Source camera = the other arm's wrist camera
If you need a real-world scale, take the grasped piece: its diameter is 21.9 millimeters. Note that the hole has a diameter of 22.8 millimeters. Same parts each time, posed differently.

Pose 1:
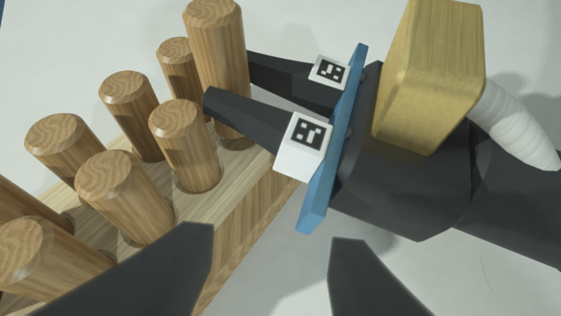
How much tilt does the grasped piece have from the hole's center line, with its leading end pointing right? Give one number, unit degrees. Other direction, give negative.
+1

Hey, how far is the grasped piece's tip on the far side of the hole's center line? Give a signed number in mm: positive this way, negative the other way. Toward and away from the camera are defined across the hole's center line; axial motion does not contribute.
-4.5

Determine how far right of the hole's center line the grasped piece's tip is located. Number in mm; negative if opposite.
-1.3

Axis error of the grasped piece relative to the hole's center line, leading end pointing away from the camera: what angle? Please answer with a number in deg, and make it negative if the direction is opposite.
-1
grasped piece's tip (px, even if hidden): (234, 125)
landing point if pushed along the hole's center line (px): (237, 139)
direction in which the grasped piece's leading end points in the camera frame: [0.01, 0.59, 0.80]

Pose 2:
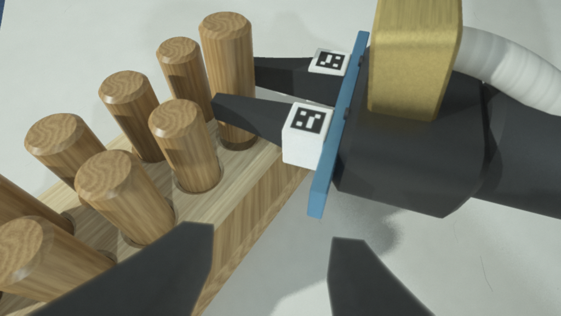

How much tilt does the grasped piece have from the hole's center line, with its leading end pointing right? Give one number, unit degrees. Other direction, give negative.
-2

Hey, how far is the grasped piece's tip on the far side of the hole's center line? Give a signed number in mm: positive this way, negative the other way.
-0.1

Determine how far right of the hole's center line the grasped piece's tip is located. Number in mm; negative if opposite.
+0.2

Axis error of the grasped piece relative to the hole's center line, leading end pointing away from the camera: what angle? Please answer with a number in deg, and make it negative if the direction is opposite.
-4
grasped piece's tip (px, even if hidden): (238, 131)
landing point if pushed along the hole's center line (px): (239, 133)
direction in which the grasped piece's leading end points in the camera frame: [-0.02, 0.63, 0.77]

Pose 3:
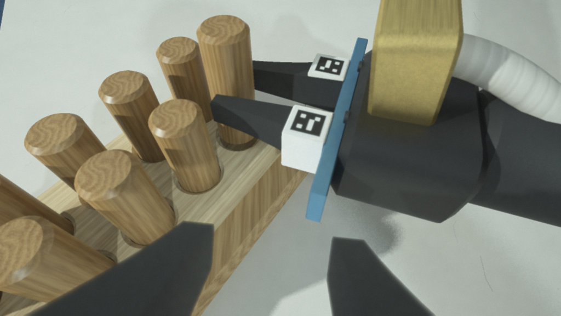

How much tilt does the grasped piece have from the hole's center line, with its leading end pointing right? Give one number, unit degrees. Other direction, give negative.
-1

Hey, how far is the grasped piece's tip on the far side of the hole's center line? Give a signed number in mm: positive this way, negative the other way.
-0.1

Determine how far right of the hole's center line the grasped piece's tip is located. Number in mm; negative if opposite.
+0.2

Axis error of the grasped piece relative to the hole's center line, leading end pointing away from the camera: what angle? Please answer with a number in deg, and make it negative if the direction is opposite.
-2
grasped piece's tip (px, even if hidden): (238, 132)
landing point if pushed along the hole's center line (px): (238, 133)
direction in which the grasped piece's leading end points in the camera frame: [-0.01, 0.61, 0.80]

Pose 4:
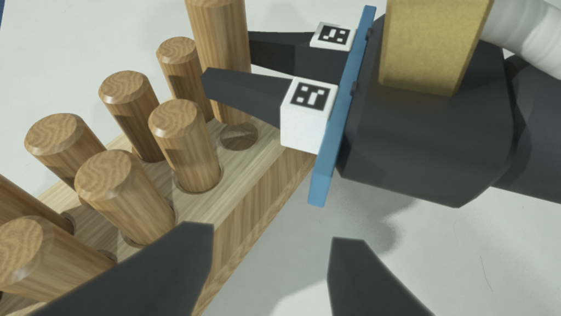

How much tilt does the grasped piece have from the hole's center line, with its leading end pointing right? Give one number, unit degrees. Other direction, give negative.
0

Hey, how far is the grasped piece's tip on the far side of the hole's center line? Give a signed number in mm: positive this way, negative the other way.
0.0

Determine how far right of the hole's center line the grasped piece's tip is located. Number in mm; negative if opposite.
0.0

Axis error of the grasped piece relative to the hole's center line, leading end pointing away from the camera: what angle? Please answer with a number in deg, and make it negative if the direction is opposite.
0
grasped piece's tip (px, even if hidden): (234, 112)
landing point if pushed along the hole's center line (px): (238, 133)
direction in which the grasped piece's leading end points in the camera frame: [0.00, 0.58, 0.82]

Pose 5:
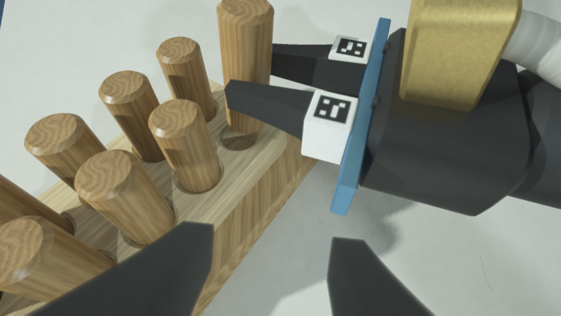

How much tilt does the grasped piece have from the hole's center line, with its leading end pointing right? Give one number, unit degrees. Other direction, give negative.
-5

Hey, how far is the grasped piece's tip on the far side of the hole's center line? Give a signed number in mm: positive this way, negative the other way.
-1.7

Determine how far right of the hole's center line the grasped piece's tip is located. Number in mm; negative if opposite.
+5.9
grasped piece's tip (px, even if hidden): (247, 120)
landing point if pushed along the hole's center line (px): (249, 133)
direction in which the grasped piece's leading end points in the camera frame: [-0.08, 0.58, 0.81]

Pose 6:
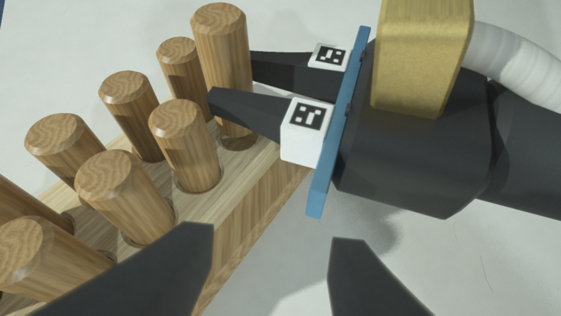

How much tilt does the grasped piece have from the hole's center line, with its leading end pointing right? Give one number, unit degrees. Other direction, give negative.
0

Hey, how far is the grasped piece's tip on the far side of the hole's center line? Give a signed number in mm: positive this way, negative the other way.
+0.2

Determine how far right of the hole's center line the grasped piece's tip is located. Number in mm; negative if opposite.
+0.1

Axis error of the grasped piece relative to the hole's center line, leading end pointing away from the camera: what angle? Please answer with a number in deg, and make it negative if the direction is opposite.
0
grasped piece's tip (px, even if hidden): (237, 124)
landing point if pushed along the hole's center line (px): (238, 132)
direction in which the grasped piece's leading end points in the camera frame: [0.00, 0.58, 0.82]

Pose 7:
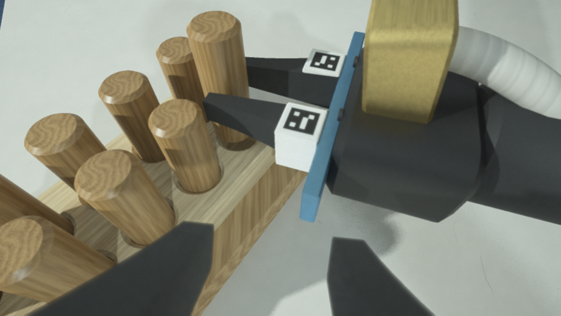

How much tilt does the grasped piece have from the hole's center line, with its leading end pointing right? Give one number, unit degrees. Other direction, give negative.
0

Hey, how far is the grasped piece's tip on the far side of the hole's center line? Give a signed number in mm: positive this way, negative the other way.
-0.2

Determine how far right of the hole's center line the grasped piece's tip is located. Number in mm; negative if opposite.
-2.0

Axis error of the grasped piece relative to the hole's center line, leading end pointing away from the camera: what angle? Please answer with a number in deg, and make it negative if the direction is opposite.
-1
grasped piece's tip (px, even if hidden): (234, 130)
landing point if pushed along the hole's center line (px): (235, 133)
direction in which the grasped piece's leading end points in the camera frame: [0.01, 0.59, 0.81]

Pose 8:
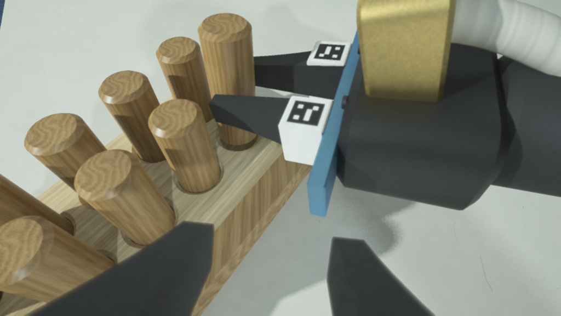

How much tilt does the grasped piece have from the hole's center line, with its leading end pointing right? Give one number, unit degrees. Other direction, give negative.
-2

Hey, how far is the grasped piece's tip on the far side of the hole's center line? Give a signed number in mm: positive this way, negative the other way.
-1.9

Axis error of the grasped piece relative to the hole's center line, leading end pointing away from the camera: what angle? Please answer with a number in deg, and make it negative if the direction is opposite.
-3
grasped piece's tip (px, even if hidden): (238, 133)
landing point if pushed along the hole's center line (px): (238, 135)
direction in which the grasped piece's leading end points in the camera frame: [-0.02, 0.62, 0.78]
